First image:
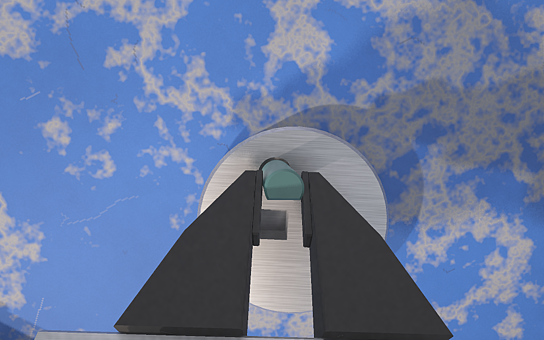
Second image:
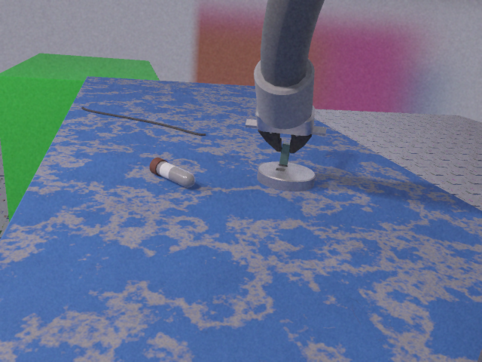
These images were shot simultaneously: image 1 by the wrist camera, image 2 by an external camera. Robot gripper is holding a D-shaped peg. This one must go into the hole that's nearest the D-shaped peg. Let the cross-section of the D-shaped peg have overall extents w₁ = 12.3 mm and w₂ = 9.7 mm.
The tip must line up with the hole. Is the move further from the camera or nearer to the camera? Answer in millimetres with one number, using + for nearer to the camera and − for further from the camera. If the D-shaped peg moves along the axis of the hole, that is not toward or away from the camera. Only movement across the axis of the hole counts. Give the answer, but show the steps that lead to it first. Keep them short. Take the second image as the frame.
Tip at [283, 164], hole at [282, 165]
Gap along the axis ≈ 2.0 mm
Pushed straight in, it lands at [283, 165]
Its miss has a component of 0.0 px nearer to the camera
Scale that way ≈ 0.21 px/mm
Offset = 0.0 / 0.21 = 0.0 mm
Final answer: 0.0
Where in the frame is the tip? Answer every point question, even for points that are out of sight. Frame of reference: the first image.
[276, 175]
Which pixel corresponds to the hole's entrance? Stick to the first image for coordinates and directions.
[275, 174]
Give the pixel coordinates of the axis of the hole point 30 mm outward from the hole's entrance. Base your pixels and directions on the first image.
[279, 187]
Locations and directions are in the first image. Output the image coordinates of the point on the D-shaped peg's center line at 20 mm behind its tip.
[281, 183]
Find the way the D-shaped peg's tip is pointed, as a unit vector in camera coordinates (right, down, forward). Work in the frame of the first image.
[-0.07, -0.12, 0.99]
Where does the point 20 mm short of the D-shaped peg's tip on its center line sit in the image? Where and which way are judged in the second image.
[285, 150]
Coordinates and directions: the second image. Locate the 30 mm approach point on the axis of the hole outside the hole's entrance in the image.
[285, 145]
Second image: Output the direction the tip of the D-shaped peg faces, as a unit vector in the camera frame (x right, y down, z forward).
[-0.13, 0.93, 0.35]
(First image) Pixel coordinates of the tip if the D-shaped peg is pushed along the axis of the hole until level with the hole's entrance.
[275, 174]
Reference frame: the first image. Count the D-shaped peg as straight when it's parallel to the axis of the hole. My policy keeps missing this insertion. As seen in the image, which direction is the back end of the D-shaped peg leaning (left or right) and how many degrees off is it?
Right, 2 degrees
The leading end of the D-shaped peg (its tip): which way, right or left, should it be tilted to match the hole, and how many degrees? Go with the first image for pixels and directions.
Right, 2°
